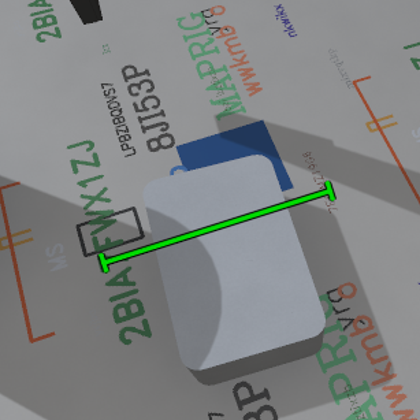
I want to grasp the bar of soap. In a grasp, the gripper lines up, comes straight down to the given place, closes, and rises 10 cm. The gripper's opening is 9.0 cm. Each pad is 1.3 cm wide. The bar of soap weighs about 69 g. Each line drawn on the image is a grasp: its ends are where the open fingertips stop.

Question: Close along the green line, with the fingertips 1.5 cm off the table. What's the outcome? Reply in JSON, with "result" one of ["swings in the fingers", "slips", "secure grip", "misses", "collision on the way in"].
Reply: {"result": "secure grip"}
